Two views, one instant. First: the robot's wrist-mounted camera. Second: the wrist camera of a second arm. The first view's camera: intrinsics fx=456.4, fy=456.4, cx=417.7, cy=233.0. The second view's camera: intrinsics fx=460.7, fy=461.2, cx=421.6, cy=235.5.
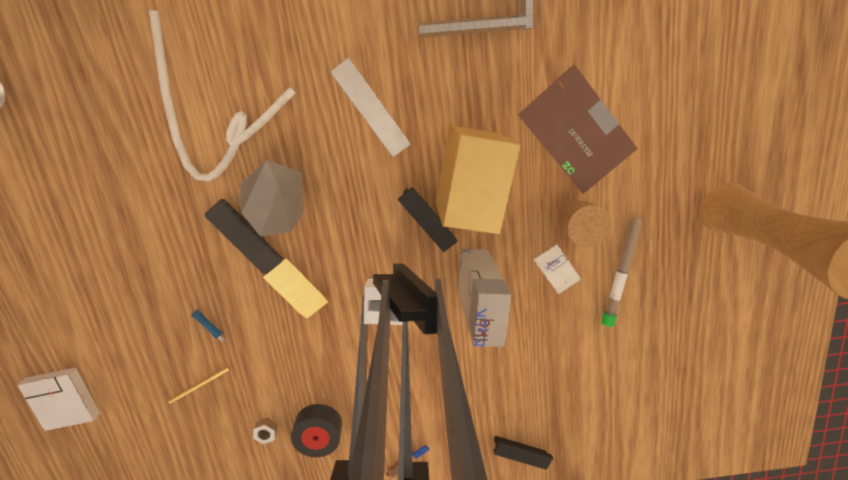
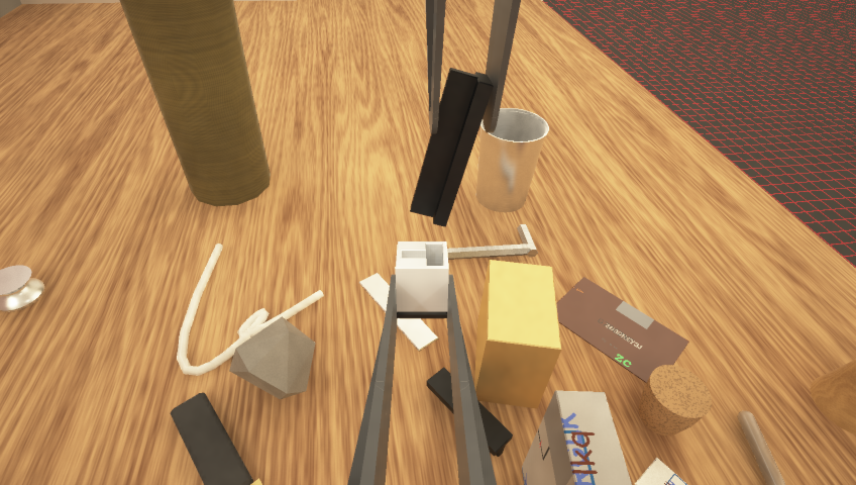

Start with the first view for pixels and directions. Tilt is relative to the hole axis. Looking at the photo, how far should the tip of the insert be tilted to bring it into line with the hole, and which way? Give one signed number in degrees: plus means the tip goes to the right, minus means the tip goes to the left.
15°

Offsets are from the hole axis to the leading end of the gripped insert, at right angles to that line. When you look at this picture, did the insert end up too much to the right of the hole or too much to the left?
right

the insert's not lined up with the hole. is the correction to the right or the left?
to the left

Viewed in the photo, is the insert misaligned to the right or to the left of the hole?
Right

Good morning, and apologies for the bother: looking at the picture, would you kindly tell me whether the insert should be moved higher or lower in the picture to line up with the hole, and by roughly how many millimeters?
Lower, by 16.1 mm

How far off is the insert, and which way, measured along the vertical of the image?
16.1 mm toward the top

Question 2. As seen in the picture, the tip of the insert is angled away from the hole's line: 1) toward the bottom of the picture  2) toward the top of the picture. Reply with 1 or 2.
2
